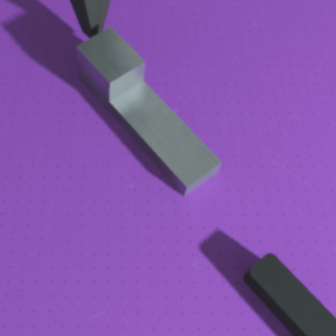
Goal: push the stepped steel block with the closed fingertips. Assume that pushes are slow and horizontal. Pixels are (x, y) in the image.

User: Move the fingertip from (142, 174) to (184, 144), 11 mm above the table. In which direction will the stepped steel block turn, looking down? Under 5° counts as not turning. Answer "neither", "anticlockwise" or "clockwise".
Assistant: anticlockwise
